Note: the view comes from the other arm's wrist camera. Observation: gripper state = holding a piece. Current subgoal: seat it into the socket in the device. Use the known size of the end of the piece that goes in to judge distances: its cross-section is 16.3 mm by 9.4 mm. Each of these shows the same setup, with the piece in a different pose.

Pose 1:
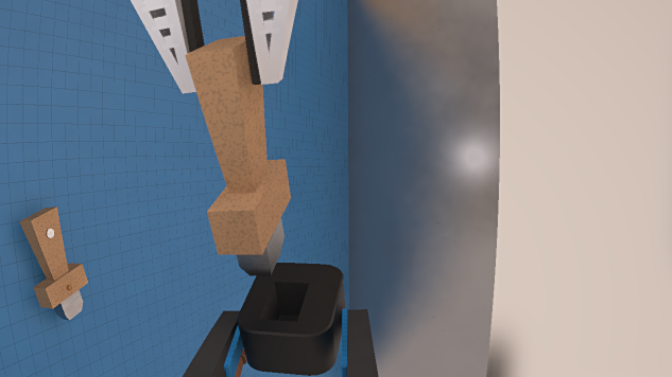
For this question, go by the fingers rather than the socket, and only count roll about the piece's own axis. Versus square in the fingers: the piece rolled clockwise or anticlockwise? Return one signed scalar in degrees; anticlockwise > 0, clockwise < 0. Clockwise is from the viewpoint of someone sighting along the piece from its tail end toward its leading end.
0
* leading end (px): (265, 264)
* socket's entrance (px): (285, 300)
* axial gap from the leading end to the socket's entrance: 11.7 mm

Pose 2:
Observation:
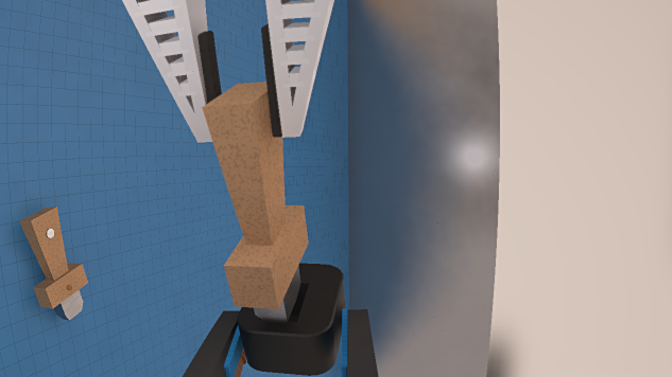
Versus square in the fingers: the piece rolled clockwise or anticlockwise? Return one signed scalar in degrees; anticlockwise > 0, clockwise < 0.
-6
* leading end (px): (281, 310)
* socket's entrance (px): (285, 300)
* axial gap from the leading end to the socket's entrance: 0.3 mm

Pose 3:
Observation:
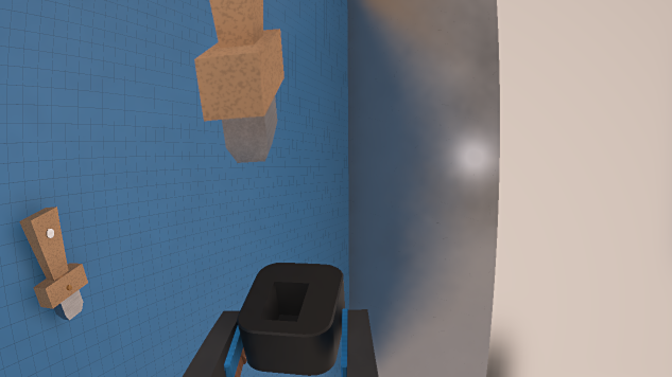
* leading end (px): (255, 152)
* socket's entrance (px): (285, 300)
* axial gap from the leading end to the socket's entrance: 51.7 mm

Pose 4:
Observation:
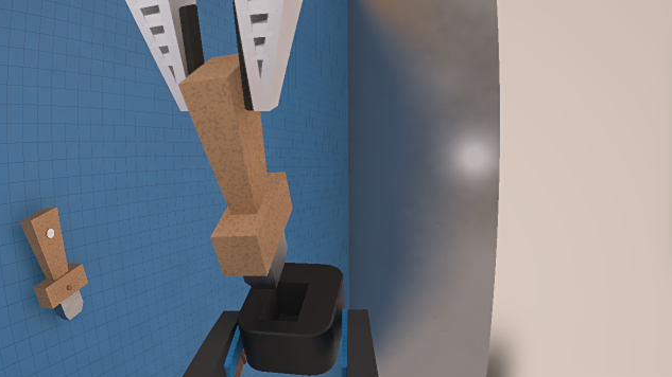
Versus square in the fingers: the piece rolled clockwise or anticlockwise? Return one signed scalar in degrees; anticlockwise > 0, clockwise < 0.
12
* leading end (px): (270, 276)
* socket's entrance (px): (285, 300)
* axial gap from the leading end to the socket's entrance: 7.3 mm

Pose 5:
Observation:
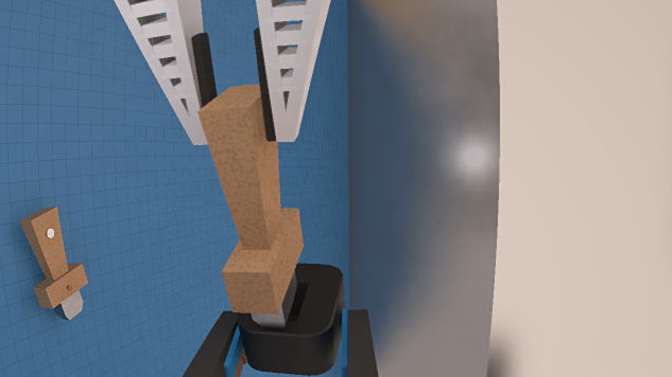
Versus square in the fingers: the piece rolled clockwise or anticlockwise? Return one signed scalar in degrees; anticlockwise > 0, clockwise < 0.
0
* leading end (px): (278, 314)
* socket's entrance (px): (285, 300)
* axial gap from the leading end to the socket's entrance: 0.2 mm
